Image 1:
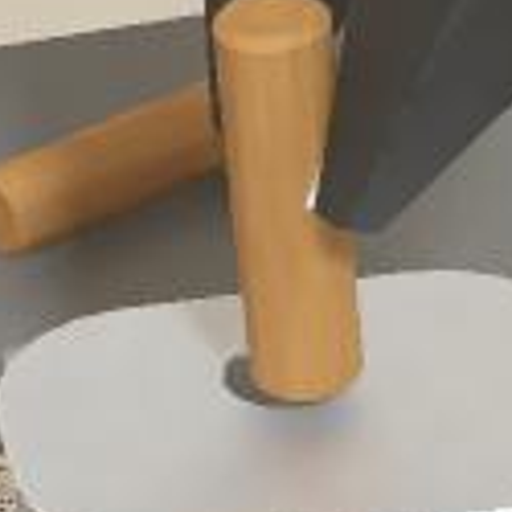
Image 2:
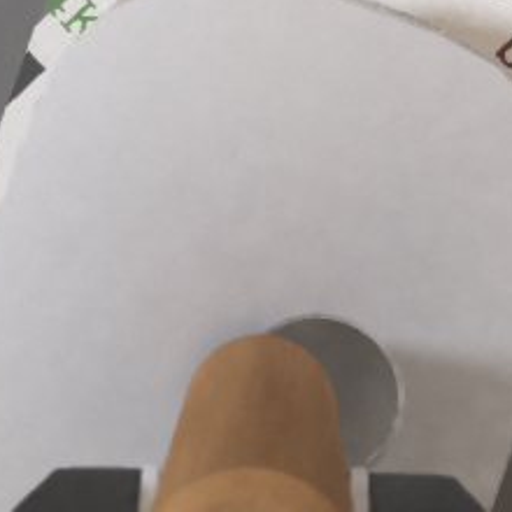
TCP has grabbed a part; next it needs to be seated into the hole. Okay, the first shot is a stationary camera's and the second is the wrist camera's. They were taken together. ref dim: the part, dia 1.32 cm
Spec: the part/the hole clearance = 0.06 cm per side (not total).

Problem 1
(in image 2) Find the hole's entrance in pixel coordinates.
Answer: [317, 400]
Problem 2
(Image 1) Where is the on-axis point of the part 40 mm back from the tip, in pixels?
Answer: [277, 81]
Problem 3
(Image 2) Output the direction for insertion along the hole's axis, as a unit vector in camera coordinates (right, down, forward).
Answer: [0.00, -0.01, 1.00]
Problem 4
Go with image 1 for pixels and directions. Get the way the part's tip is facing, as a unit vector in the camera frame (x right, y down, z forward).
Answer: [0.12, 0.88, 0.46]
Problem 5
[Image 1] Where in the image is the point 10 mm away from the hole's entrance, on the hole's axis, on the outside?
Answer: [283, 298]
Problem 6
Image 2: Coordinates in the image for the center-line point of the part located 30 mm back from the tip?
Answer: [254, 502]
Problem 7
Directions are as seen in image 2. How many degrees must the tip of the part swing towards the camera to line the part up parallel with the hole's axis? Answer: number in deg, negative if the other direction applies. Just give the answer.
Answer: +5
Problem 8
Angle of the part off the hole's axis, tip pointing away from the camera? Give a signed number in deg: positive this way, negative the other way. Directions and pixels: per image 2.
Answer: +5
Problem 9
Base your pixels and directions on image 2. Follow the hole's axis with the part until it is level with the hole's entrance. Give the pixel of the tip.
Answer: [260, 400]
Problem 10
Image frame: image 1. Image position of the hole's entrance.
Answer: [283, 370]
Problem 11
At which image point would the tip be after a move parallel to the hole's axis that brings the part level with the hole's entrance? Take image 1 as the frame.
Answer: [307, 390]
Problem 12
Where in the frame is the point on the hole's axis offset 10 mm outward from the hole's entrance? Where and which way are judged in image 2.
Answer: [320, 437]
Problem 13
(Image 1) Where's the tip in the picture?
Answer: [307, 374]
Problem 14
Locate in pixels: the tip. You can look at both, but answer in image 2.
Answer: [260, 408]
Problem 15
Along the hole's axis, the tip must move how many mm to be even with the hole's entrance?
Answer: 2.3 mm
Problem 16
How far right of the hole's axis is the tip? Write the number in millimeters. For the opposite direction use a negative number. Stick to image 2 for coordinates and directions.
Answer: -5.1
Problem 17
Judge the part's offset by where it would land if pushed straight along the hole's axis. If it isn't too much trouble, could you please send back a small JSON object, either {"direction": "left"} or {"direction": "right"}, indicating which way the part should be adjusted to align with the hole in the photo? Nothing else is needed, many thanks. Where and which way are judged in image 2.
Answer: {"direction": "right"}
